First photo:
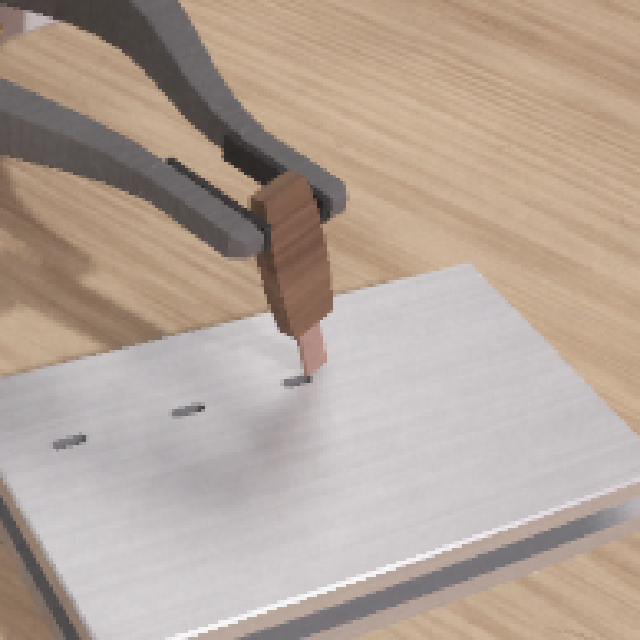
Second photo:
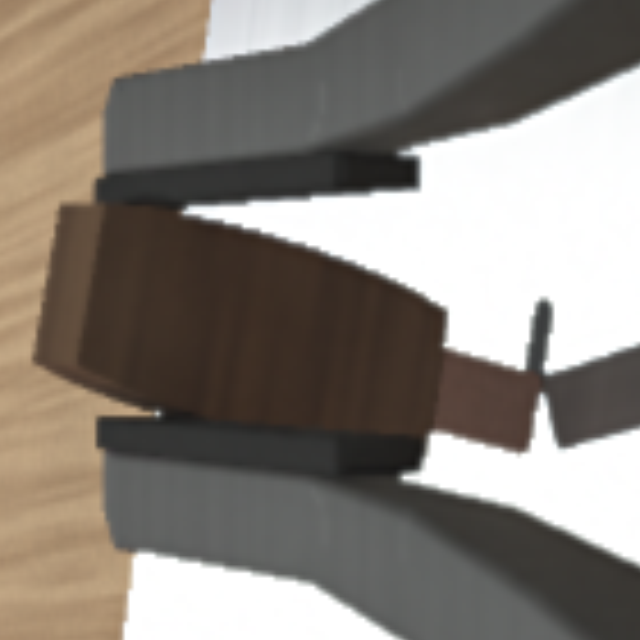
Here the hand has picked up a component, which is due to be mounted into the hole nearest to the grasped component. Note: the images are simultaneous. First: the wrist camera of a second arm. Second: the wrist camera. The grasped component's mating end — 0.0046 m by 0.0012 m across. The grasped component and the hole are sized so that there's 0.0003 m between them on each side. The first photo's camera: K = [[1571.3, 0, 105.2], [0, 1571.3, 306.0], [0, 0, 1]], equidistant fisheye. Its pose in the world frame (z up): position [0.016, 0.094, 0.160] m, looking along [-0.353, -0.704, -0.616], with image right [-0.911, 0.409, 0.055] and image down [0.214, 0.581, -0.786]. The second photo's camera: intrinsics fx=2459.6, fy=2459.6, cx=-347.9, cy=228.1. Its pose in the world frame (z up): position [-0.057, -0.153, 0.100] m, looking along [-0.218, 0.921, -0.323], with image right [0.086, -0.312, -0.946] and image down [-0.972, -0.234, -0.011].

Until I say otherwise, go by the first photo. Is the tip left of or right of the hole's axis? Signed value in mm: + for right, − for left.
2.3

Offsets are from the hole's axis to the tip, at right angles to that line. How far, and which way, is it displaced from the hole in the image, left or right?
2.3 mm right

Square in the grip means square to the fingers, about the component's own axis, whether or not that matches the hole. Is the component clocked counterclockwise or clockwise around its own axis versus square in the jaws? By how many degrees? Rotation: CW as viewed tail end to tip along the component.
1 degree clockwise

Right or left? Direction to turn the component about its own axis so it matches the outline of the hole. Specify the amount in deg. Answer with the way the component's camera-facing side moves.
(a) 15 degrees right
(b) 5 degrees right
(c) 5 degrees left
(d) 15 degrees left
d

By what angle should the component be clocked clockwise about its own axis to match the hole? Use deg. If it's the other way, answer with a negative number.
15

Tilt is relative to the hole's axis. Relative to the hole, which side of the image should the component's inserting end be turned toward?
Left

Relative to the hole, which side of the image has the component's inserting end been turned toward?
Right

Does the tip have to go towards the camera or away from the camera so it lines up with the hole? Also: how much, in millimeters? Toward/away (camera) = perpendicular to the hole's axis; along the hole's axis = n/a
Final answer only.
2.9 mm towards

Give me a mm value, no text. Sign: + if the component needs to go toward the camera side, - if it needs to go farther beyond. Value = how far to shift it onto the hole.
2.9
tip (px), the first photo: x=315, y=367
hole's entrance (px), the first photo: x=297, y=380
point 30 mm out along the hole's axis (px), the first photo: x=326, y=211
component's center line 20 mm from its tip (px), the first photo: x=293, y=259
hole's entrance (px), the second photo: x=538, y=344
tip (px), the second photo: x=528, y=414
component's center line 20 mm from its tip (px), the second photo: x=258, y=337
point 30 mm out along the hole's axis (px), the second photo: x=32, y=347
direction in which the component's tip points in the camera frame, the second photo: [0.84, 0.23, 0.50]
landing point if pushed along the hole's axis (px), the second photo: x=539, y=414
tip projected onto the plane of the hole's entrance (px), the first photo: x=315, y=371
